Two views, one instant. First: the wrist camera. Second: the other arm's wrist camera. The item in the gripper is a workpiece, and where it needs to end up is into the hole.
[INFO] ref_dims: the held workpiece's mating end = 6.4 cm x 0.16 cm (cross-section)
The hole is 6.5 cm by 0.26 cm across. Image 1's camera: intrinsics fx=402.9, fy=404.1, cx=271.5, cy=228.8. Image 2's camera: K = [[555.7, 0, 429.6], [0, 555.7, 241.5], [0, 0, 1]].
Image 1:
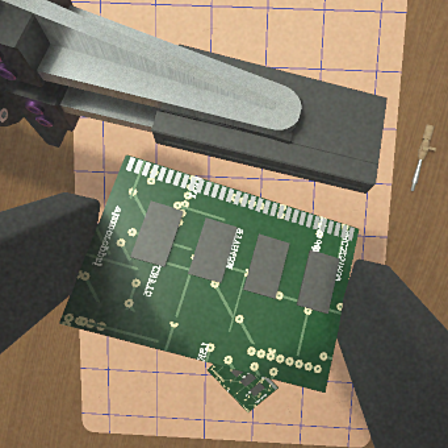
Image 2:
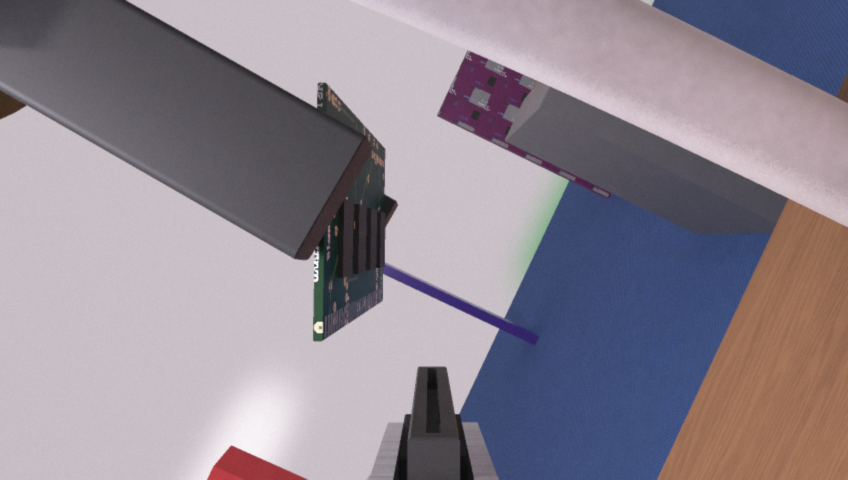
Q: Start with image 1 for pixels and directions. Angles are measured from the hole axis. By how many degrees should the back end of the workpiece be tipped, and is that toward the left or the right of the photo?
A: 3°, toward the right.
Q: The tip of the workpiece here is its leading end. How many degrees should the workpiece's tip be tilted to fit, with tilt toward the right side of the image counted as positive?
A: -3°
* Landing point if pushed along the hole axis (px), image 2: [356, 395]
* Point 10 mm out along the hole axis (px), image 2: [432, 347]
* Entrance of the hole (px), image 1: [264, 164]
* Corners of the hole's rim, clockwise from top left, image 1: [162, 137], [362, 186], [360, 189], [163, 141]
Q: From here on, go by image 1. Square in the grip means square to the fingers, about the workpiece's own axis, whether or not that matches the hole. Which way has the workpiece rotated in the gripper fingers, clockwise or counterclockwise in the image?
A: Clockwise
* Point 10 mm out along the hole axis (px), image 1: [257, 193]
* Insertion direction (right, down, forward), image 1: [0.19, -0.94, 0.28]
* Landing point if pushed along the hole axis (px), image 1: [259, 135]
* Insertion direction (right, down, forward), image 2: [0.00, 1.00, -0.06]
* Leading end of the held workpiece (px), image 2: [356, 316]
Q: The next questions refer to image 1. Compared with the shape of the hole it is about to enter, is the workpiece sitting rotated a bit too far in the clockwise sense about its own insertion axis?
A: Yes
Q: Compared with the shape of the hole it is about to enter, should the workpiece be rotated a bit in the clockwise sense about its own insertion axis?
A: No
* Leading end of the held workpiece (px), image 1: [246, 193]
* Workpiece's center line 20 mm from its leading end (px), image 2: [358, 226]
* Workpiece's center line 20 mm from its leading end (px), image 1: [225, 265]
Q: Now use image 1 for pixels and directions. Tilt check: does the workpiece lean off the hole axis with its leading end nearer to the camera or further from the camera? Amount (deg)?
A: 1 degree nearer
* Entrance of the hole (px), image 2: [432, 392]
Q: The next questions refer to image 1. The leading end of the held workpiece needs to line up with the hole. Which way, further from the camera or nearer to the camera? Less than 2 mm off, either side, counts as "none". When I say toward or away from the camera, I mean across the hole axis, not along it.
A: Further
